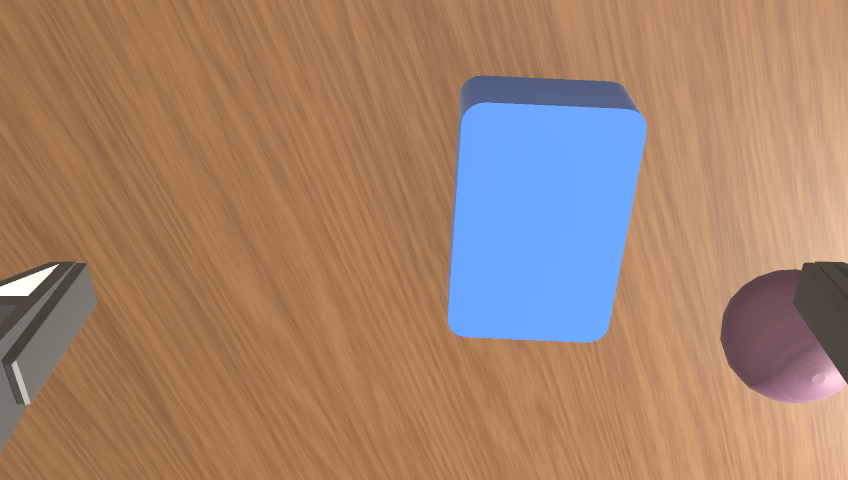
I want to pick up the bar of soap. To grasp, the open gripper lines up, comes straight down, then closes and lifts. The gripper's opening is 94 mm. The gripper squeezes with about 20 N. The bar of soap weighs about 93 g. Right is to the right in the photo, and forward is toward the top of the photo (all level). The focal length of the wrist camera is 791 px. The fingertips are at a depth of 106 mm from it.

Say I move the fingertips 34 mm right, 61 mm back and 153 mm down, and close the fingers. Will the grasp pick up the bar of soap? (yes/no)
yes

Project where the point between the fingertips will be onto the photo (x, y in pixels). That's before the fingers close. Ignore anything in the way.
[539, 190]

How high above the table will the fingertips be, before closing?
4 mm
